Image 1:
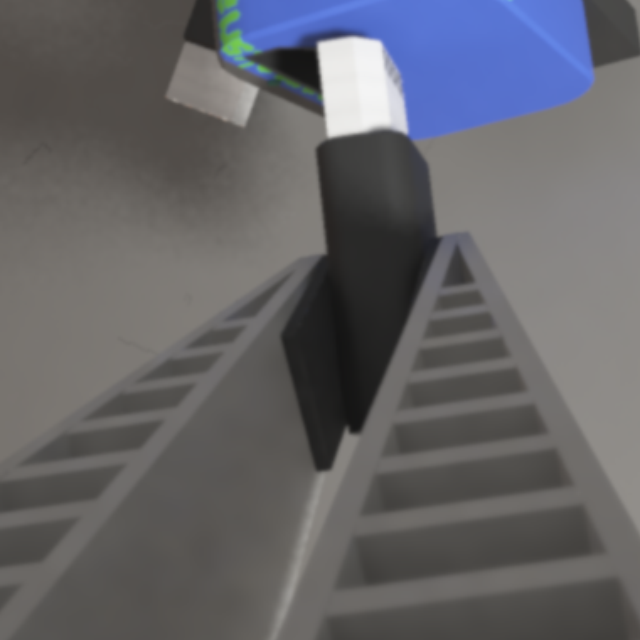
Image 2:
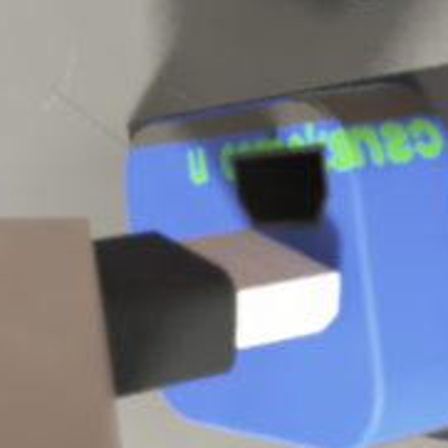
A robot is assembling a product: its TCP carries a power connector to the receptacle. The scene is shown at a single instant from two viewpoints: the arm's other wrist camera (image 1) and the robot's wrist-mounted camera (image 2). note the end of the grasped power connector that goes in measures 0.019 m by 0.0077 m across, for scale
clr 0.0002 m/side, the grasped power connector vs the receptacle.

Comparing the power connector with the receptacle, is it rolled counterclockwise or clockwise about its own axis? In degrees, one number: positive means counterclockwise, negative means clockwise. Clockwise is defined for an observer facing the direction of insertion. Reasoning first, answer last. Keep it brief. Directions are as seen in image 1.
Across its tip, its midline runs from (336, 66) to (390, 57)
Matched to the receptacle, that would run from (339, 68) to (388, 55)
So it's rolled about 17° clockwise
Answer: -17

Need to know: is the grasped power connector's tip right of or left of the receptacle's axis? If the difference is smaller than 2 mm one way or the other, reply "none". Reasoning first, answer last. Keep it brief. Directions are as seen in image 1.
Tip at (363, 62), receptacle at (313, 69)
Gap along the axis ≈ 3.0 mm
Pushed straight in, it lands at (361, 41)
Its miss has a component of 50.3 px right
Scale that way ≈ 7.13 px/mm
Offset = 50.3 / 7.13 = 7.1 mm
Answer: right

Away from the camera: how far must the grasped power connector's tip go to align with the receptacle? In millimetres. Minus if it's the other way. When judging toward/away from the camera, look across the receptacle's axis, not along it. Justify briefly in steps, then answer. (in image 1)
Image 1: tip at (363, 62), receptacle at (313, 69)
Image 2: tip at (291, 280), receptacle at (280, 188)
Let g be the gap along the axis, d the offset away from image 1's camera, and s the offset to the right in image 1
s ≈ 7.1 mm
In image 1 it looks -0.6 mm out along the axis: 0.93 g + 0.36 d - 0.01 s = -0.6
In image 2 it looks 10.7 mm across the axis (down is positive): -0.52 d + 0.86 s = 10.7
Solving: g = 2.9 mm, d = -8.8 mm
Answer: 8.8

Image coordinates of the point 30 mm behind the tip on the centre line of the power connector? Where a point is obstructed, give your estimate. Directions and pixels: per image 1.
(388, 273)

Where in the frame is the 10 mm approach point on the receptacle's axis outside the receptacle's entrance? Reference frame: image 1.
(320, 135)

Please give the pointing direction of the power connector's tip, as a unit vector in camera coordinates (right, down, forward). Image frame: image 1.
[-0.14, -0.98, 0.16]

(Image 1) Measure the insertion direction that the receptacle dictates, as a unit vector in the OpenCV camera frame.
[-0.14, -0.98, 0.16]

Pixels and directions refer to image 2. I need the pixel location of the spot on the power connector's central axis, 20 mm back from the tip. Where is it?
(138, 309)

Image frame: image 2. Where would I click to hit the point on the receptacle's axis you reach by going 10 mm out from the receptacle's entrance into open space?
(207, 200)

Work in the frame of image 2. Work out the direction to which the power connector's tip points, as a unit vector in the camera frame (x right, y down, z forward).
[0.87, -0.16, 0.46]

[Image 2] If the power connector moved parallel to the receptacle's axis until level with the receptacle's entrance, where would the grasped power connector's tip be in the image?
(312, 276)

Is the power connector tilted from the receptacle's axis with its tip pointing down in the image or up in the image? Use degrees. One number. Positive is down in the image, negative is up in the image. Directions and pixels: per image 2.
0
